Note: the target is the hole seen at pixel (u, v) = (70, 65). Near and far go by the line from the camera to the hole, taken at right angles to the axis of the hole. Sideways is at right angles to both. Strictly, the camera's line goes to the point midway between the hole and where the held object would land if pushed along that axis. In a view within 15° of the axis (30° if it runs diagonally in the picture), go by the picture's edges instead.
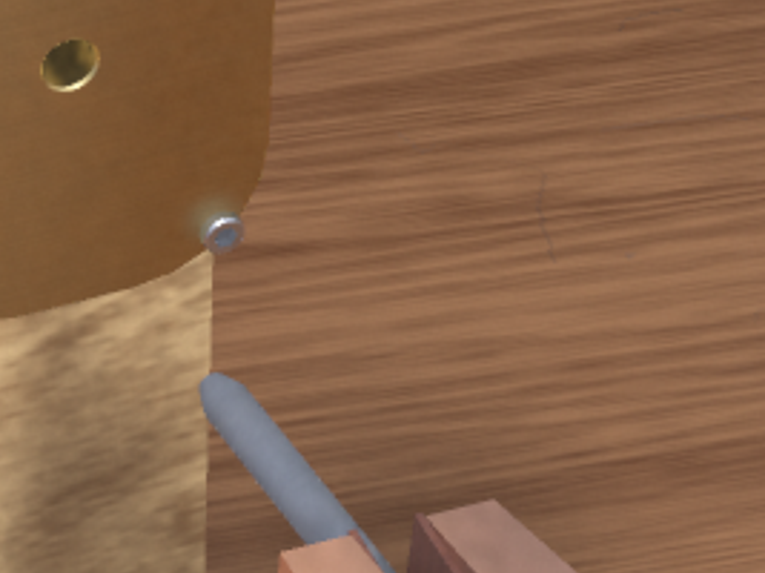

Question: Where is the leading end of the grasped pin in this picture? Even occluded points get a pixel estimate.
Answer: [211, 384]
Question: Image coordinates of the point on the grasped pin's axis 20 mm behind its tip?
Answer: [316, 515]
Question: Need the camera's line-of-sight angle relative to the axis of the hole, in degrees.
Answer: 41 degrees
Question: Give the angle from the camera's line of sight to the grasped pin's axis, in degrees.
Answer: 49 degrees
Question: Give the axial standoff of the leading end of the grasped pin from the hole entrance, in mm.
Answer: 37.9 mm
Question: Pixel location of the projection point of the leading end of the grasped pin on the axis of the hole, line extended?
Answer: [215, 293]
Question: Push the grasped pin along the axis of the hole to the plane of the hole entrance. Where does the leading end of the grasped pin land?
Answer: [69, 153]
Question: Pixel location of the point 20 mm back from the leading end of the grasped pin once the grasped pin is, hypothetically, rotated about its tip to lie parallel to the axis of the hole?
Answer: [296, 522]
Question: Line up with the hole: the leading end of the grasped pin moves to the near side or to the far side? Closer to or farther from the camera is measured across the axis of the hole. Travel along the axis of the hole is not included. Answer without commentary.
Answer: Near side
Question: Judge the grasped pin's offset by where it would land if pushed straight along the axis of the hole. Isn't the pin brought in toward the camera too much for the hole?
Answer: No
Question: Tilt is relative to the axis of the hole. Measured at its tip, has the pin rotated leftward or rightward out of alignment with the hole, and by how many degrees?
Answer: Leftward, 5°
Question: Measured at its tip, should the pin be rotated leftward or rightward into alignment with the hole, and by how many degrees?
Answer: Rightward, 5°
